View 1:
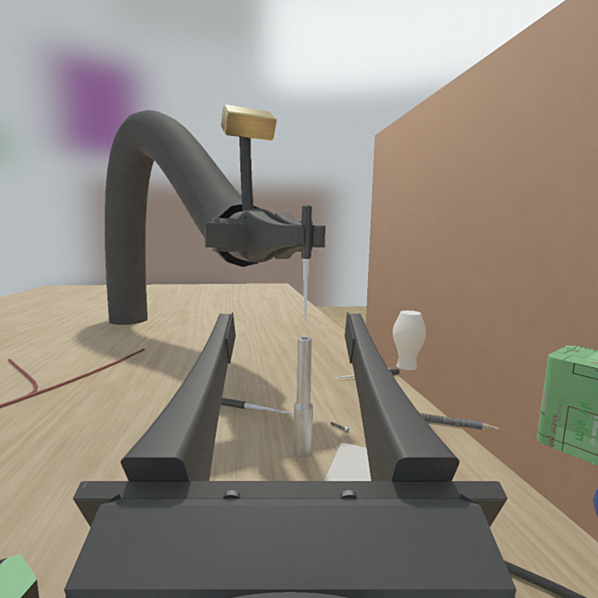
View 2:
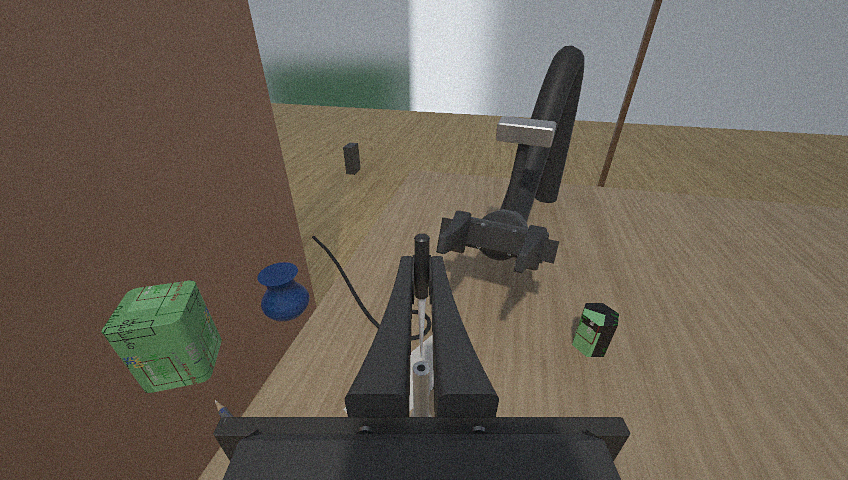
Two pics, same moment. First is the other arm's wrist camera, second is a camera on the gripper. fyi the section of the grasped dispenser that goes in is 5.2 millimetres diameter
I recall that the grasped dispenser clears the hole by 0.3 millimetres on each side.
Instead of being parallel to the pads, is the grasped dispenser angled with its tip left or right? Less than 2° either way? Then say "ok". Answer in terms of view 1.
ok
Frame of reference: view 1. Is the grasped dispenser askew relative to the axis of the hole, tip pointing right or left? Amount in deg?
right, 0.2°
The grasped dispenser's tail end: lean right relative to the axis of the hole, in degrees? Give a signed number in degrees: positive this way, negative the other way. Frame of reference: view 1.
-0.2
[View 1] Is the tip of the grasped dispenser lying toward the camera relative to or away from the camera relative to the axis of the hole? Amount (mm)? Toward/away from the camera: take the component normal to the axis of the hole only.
0 mm
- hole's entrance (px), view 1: (304, 338)
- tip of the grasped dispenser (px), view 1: (305, 325)
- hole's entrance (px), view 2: (421, 368)
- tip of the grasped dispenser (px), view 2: (421, 357)
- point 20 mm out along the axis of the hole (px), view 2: (421, 348)
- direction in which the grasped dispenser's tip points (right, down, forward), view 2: [0.00, 0.84, 0.55]
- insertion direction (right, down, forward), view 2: [0.00, 0.84, 0.55]
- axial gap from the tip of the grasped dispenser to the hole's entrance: 11 mm
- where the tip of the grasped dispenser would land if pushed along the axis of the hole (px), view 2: (421, 367)
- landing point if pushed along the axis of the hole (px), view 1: (304, 338)
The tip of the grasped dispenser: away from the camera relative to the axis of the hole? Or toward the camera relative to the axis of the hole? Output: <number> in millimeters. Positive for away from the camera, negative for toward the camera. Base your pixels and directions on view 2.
0
